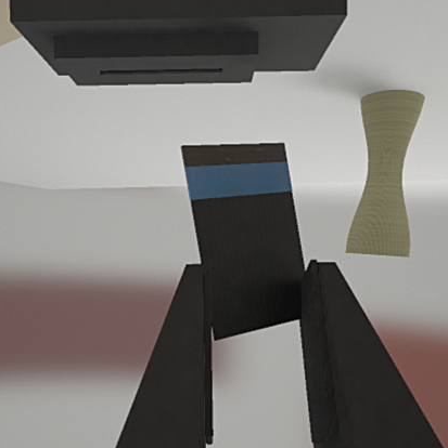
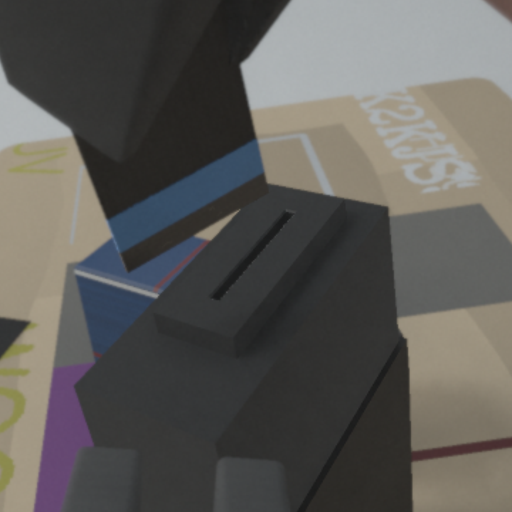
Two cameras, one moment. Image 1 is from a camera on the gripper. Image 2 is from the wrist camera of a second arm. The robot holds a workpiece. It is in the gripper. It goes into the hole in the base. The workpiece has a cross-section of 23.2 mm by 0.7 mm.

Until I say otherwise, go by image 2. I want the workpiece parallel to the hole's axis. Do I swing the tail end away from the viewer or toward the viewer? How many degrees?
9° away

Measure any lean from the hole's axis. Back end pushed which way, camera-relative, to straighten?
Away from the camera.

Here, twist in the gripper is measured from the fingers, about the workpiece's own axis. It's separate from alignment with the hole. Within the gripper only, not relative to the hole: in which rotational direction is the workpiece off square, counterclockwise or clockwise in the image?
Clockwise

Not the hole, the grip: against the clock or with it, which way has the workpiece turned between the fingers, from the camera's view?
with

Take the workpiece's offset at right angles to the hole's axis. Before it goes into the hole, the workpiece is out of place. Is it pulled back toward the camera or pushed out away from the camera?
Pulled back

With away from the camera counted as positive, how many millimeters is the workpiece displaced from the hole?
-12 mm

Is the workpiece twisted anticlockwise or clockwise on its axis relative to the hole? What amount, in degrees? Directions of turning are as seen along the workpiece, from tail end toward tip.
28° clockwise

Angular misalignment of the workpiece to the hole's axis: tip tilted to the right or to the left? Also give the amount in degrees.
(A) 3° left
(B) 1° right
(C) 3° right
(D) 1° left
C

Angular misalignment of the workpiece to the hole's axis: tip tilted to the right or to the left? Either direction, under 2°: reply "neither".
right
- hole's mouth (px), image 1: (160,71)
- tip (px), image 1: (235,144)
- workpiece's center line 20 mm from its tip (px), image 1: (252,246)
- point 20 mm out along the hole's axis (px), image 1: (162,175)
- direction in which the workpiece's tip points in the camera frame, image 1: [-0.17, -0.99, -0.02]
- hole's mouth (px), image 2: (254,252)
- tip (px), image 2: (199,230)
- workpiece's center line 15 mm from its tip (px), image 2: (174,148)
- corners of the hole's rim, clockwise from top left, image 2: (286,210), (294,212), (218,299), (210,296)
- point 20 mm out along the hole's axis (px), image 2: (235,144)
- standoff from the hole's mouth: 15 mm
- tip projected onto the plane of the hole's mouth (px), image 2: (216,310)
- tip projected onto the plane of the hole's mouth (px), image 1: (234,66)

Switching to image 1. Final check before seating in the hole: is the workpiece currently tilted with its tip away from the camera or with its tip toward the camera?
It is tilted with its tip 3° away from the camera.
